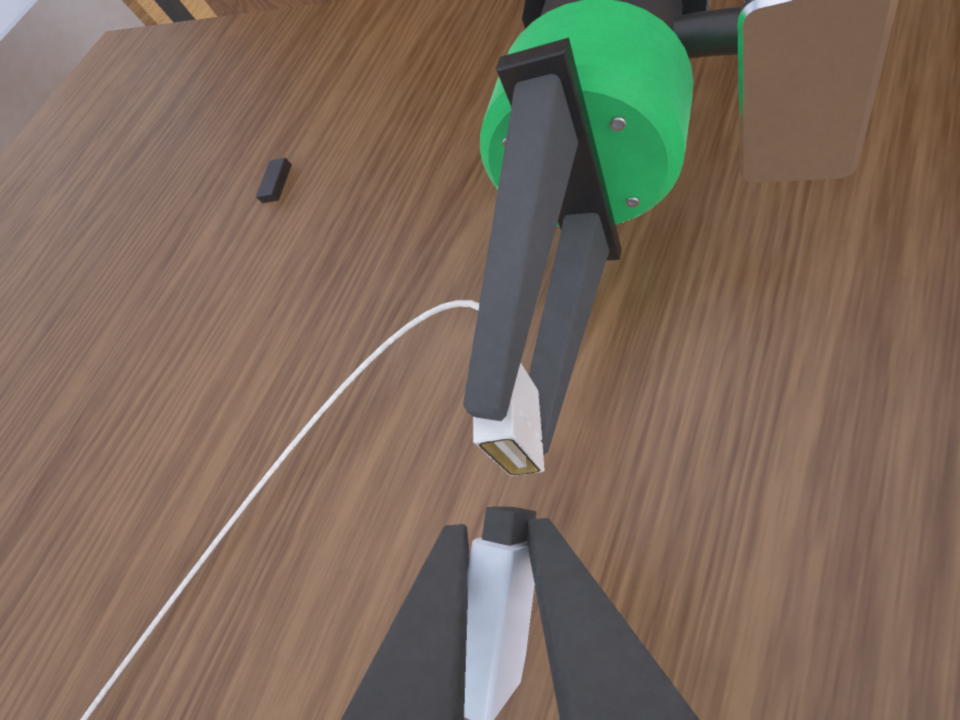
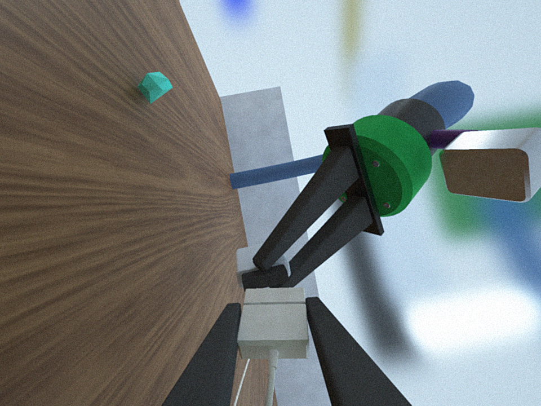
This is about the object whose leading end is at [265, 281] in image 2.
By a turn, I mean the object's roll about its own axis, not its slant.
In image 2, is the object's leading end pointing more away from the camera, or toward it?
Toward
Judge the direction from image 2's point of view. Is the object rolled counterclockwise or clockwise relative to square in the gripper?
Clockwise
